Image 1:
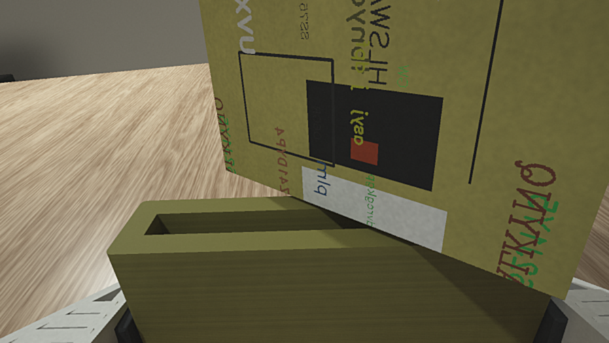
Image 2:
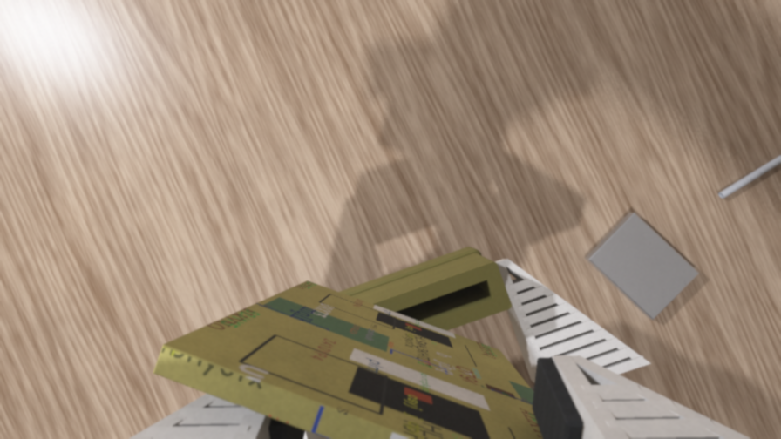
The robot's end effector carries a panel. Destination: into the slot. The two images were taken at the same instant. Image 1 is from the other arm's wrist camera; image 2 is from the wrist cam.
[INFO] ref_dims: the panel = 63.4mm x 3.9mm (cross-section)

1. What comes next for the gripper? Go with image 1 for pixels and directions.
Swing the panel's back end 3 degrees toward the viewer, pivoting on its leading end. Twist it 39 degrees anticlockwise, as seen from its back end. Move the panel 3.1 mm to the left. Then slide it straight in.

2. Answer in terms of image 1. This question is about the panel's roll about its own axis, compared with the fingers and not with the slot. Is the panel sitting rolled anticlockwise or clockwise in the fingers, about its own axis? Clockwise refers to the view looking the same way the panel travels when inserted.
Clockwise
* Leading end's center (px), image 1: (350, 211)
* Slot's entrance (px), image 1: (333, 218)
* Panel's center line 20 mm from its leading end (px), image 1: (352, 99)
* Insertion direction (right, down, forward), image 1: [0.04, 0.87, 0.49]
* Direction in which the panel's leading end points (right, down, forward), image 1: [0.05, 0.89, 0.45]
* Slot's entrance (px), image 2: (391, 323)
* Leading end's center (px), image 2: (400, 320)
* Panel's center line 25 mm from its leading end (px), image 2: (399, 338)
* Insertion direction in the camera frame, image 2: [0.02, 0.00, 1.00]
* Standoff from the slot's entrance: 1.2 mm
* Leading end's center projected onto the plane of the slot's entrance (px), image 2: (400, 319)
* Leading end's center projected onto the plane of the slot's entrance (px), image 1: (350, 217)

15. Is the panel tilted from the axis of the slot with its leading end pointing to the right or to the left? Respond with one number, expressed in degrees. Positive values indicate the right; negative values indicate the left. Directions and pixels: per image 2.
+1
